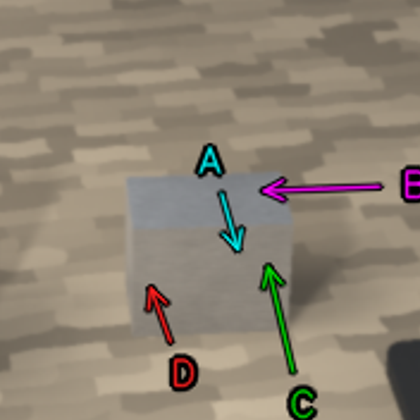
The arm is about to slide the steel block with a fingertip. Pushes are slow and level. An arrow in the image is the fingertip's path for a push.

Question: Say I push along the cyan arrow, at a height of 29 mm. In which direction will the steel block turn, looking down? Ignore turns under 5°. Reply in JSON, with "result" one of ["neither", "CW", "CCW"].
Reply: {"result": "CW"}

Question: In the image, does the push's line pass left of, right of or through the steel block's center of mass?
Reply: Right of it

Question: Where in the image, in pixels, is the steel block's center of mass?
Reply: (206, 254)

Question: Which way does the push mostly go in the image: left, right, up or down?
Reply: down

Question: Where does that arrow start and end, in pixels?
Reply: From (221, 193) to (237, 249)
